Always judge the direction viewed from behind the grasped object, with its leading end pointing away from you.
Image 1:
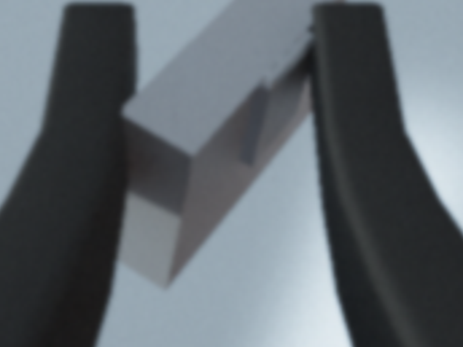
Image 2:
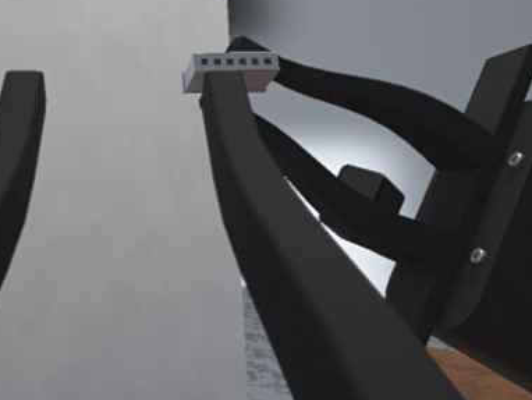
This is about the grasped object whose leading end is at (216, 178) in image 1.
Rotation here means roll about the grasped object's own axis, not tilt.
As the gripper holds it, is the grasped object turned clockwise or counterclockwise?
clockwise

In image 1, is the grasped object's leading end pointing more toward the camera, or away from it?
away
